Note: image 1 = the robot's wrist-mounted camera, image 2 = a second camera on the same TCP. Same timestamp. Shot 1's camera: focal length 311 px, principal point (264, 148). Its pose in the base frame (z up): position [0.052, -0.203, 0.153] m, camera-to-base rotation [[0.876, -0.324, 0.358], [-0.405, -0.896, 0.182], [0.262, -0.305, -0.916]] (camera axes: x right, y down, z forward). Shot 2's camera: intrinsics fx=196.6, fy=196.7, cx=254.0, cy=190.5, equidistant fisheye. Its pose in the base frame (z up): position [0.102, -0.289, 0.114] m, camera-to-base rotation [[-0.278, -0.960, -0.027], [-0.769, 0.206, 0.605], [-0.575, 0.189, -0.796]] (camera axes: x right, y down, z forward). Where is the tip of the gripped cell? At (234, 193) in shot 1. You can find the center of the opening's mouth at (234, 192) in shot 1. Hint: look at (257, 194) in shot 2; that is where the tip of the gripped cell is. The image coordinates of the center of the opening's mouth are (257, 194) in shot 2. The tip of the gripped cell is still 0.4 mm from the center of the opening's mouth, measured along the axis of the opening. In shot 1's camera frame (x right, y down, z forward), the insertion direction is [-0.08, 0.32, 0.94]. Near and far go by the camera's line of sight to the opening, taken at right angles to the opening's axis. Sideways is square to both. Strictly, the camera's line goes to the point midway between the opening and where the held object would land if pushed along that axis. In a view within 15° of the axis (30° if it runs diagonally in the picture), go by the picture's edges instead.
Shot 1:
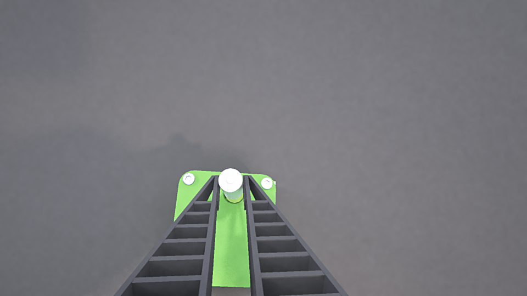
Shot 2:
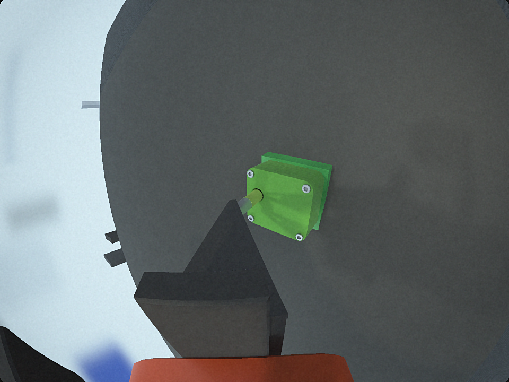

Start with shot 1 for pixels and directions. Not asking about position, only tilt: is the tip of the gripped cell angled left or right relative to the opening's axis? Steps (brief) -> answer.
Tip at (234, 193)
30 mm back along its center line: (231, 185)
If it were straight, that would be at (234, 182)
The difference has a component of 2.3 px left
At about 2.08 px/mm, that's 2.3 / 2.08 = 1.1 mm
Its rear end leans asin(1.1 / 30) = 2° that way, so its tip points right
=> right

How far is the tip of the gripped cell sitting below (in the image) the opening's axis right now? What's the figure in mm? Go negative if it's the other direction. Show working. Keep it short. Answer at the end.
Tip at (234, 193), opening at (234, 192)
Gap along the axis ≈ 0.4 mm
Pushed straight in, it lands at (234, 193)
Its miss has a component of 1.1 px toward the bottom of the picture
Scale that way ≈ 1.72 px/mm
Offset = 1.1 / 1.72 = 0.6 mm
=> +0.6

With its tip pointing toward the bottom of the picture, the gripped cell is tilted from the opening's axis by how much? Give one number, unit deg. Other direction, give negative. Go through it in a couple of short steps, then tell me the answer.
Tip at (234, 193)
30 mm back along its center line: (231, 185)
If it were straight, that would be at (234, 182)
The difference has a component of 3.0 px toward the bottom of the picture
At about 2.03 px/mm, that's 3.0 / 2.03 = 1.5 mm
Its rear end leans asin(1.5 / 30) = 3° that way, so its tip points toward the top of the picture
=> -3
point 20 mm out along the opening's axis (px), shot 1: (233, 185)
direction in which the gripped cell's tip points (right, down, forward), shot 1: [-0.05, 0.27, 0.96]
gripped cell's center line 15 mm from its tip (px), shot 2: (247, 202)
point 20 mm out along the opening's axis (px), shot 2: (243, 204)
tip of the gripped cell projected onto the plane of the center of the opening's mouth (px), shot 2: (257, 194)
